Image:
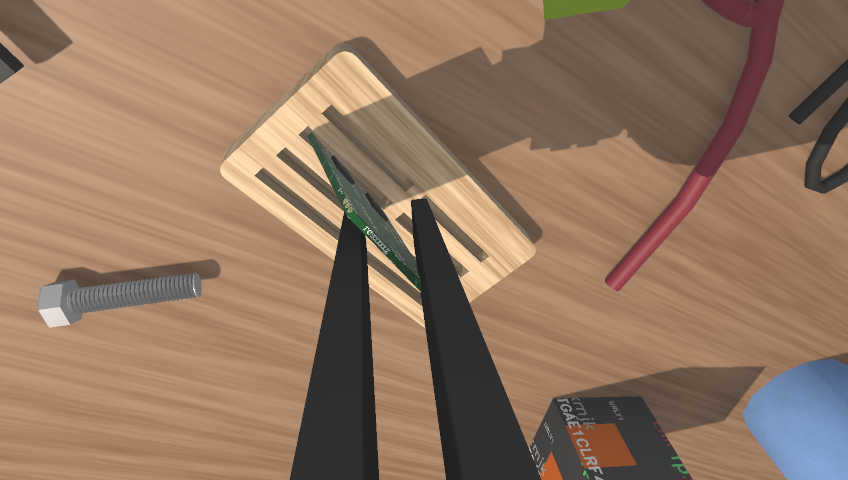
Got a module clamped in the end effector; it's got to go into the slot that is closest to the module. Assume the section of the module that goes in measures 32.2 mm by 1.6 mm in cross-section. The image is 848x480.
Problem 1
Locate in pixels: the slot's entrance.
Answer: [348, 170]
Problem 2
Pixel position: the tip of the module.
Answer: [347, 175]
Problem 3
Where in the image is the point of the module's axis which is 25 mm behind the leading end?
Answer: [368, 211]
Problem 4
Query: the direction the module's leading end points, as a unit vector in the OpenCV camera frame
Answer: [-0.32, -0.43, 0.84]
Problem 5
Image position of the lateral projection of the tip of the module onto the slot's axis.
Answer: [348, 174]
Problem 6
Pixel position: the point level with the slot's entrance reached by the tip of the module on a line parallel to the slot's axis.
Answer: [347, 171]
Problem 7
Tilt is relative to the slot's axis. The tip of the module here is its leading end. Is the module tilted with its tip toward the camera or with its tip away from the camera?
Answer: It's tilted 7.4° with its tip away from the camera.
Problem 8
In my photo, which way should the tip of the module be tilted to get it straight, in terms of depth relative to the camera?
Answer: Toward the camera
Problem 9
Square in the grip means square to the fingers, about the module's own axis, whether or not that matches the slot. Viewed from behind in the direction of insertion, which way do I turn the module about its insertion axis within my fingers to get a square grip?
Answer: Clockwise
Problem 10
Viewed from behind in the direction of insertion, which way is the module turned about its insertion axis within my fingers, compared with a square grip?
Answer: Anticlockwise
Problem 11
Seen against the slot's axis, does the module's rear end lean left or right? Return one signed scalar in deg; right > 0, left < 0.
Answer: 9.0
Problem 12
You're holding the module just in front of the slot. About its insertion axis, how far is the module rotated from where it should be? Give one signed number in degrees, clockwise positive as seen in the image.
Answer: +5.9°
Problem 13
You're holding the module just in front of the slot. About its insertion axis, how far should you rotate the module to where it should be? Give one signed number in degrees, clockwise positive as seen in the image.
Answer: -5.9°
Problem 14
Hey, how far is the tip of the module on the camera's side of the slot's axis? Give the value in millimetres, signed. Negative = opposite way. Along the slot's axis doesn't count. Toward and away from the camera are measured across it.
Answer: -0.3
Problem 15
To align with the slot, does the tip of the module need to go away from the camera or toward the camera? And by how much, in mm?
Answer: 0.3 mm toward
